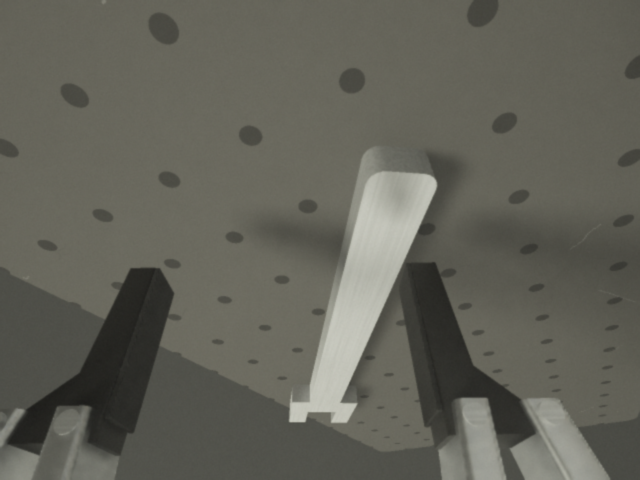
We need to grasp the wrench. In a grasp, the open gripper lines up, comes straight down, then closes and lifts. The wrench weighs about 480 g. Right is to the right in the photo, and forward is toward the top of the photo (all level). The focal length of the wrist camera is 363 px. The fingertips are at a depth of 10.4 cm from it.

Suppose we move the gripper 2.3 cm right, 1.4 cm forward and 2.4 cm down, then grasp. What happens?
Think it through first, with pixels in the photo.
Open fingertips: (249, 188) and (472, 184)
Their height above the table: 0.4 cm
Way in: clear.
The fingers overlap it by 0.8 cm from their tips.
Width at the pads: 2.0 cm
Once gripped, the pads press on it head-on.
Weight: about 480 g
Center of mass: (337, 355), 11.7 cm horizontally from the middle of where it's gripped
That's more twist than the pads can resist.
Answer: It swings in the fingers, since they grip too far from its center of mass.

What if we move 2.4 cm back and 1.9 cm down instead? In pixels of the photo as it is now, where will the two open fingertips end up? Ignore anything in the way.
(202, 274) and (382, 271)

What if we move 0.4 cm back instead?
(172, 289) and (399, 285)

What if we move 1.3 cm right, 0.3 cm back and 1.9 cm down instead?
(225, 237) and (431, 233)

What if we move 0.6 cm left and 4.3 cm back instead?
(188, 346) and (366, 342)

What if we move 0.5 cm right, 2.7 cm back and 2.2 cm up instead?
(194, 391) and (414, 386)
